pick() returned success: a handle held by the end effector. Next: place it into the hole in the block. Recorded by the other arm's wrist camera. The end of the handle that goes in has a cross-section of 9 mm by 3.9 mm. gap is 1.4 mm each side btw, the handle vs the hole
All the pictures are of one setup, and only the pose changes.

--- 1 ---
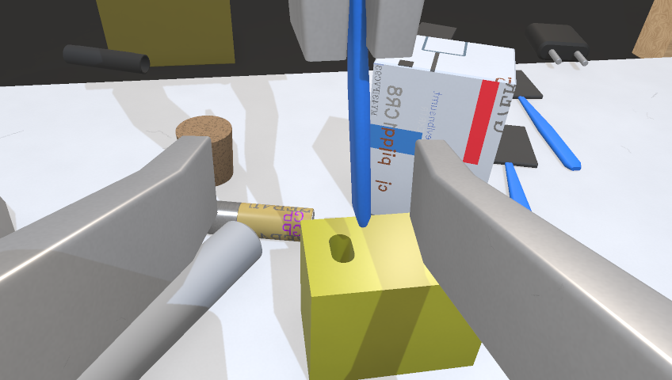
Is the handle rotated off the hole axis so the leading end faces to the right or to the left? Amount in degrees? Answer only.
5 degrees right
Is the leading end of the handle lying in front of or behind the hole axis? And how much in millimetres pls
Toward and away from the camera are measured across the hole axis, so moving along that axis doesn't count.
1 mm in front
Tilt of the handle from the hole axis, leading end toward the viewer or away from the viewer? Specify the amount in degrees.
0 degrees

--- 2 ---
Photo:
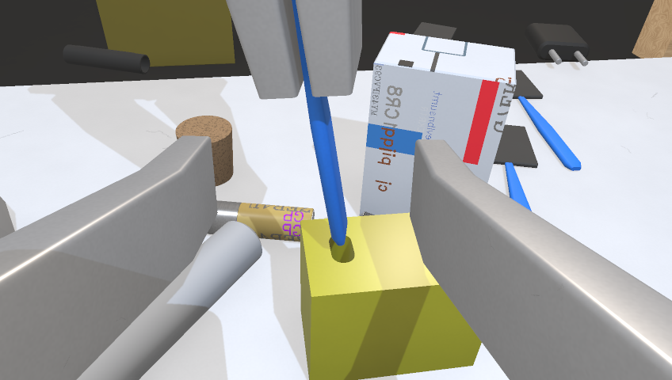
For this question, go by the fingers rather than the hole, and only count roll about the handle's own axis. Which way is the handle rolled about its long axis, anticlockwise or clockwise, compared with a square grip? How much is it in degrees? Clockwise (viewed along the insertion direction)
0 degrees
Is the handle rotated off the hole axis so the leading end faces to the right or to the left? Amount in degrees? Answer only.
10 degrees right
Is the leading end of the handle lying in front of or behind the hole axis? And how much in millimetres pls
2 mm in front
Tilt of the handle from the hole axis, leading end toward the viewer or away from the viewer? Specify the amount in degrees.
3 degrees away

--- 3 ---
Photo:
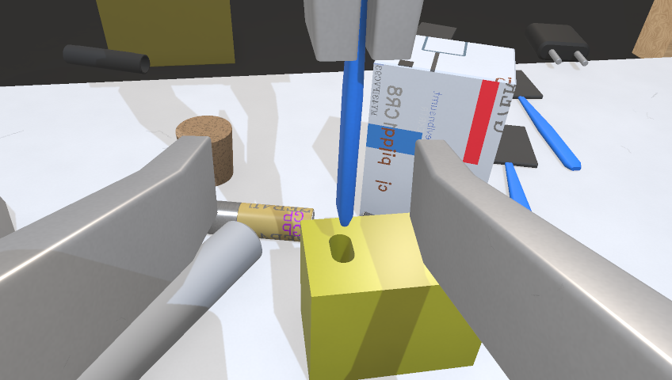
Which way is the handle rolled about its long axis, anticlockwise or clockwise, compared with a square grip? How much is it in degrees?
0 degrees
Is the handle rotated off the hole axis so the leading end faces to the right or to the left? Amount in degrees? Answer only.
0 degrees
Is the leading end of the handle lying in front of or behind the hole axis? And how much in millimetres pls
0 mm
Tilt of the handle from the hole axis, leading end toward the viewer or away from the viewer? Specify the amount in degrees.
0 degrees

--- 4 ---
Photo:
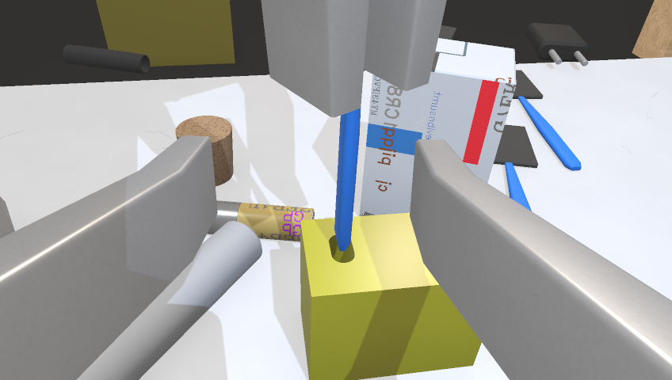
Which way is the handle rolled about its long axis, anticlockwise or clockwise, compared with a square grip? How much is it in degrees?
30 degrees clockwise
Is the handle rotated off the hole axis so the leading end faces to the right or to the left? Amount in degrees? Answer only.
0 degrees
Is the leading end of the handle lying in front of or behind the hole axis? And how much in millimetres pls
0 mm
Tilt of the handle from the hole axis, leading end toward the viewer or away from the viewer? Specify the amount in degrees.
0 degrees

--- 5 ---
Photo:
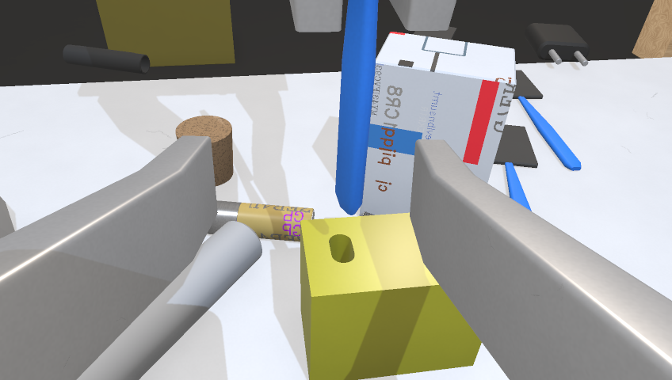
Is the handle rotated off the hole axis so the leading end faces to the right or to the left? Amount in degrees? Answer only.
0 degrees
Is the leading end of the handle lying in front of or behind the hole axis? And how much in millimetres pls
6 mm in front
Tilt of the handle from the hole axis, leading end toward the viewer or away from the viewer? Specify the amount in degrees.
0 degrees

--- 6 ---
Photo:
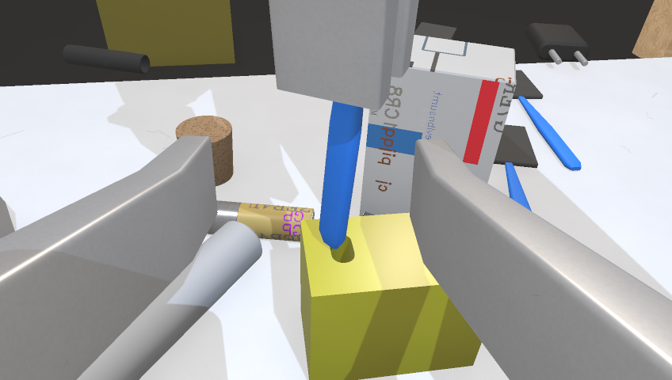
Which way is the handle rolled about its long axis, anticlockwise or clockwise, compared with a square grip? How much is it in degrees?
21 degrees clockwise
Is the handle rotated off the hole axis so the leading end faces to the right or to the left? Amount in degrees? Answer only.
3 degrees left
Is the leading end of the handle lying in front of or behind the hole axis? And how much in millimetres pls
0 mm
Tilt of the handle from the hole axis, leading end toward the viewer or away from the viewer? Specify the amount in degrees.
0 degrees

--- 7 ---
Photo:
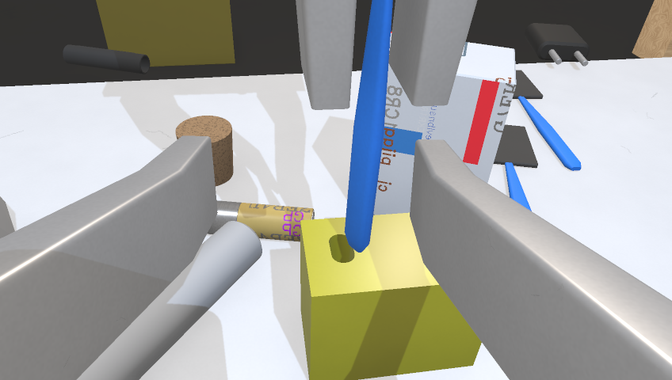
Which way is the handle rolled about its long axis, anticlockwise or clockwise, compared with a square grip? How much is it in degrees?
31 degrees anticlockwise
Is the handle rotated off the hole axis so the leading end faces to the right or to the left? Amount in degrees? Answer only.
1 degree left
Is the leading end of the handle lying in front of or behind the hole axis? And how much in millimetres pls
1 mm behind
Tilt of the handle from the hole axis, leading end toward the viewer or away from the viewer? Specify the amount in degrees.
0 degrees

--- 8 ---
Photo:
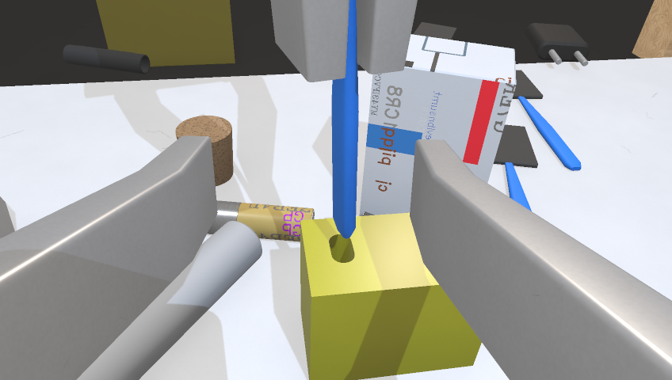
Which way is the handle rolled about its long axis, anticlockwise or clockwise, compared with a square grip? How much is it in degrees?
6 degrees anticlockwise
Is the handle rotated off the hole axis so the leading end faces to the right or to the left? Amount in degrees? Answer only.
3 degrees right
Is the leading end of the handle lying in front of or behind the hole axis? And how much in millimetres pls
1 mm in front
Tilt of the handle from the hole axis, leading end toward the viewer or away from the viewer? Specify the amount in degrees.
0 degrees
